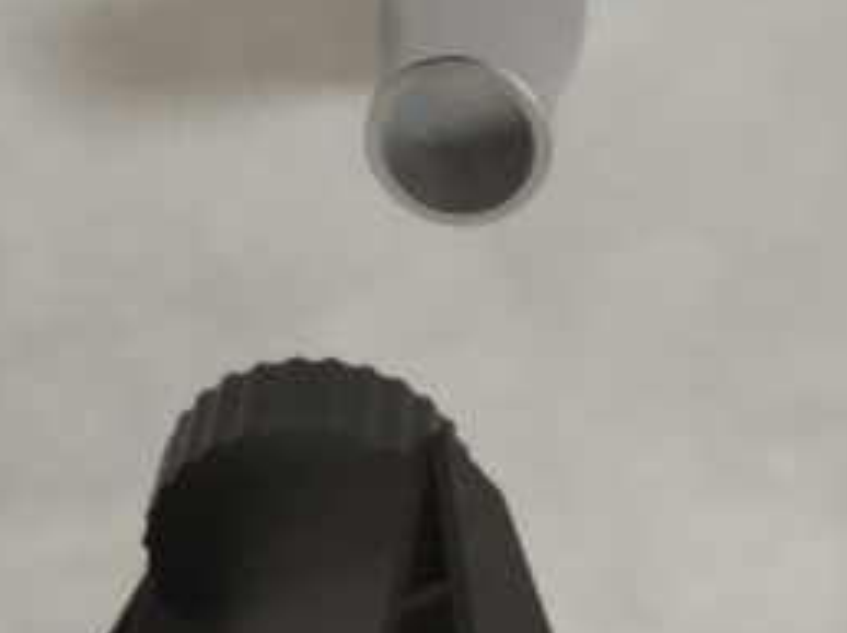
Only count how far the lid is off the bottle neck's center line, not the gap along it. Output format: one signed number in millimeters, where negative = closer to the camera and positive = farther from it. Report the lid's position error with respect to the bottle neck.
7
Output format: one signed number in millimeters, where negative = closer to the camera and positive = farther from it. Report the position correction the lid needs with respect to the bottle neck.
-7
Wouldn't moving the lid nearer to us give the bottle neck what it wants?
Yes
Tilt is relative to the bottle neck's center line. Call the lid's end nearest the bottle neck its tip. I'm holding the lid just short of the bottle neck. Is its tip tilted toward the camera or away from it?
Away from the camera.
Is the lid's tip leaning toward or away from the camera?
It's leaning away from the camera.
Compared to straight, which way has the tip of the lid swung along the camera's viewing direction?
Away from the camera
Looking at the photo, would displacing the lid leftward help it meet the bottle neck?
No
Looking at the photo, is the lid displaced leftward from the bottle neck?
Yes
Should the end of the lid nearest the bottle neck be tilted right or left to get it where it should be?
right
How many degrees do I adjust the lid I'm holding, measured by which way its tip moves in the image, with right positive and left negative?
4°
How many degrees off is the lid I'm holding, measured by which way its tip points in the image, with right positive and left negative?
-4°
